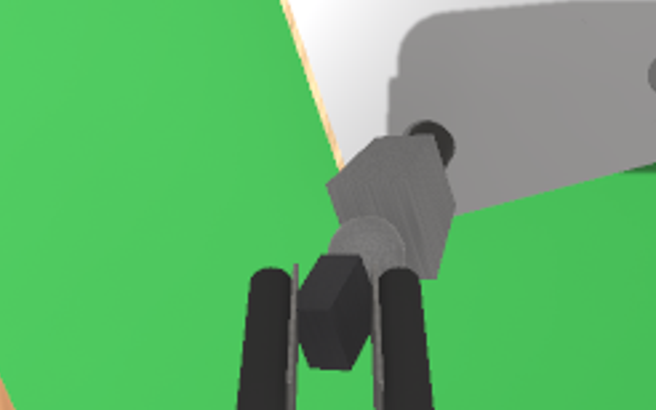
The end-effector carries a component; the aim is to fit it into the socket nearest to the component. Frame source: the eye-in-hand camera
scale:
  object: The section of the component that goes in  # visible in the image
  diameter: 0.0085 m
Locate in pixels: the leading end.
(432, 141)
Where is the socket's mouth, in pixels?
(425, 141)
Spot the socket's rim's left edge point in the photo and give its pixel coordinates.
(401, 145)
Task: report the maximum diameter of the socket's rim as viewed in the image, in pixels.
49 px
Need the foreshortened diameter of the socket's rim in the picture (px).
43 px
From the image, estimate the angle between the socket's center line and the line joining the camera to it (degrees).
29°
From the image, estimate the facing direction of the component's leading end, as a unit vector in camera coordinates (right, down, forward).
[0.39, -0.41, 0.83]
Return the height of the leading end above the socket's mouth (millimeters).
9.5 mm
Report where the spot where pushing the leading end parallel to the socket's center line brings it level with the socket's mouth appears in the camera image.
(428, 116)
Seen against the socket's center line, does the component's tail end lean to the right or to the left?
Left
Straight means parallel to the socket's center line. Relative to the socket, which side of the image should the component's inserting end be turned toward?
Left
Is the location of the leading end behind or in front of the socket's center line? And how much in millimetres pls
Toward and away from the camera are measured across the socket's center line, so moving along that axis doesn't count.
In front, 5.0 mm
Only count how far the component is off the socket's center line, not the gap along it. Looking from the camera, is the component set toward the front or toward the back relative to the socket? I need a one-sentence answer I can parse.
It is set toward the front.
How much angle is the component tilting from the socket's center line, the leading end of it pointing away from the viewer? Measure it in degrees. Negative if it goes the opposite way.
-5
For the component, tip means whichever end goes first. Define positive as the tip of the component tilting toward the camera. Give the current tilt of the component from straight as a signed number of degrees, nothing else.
5
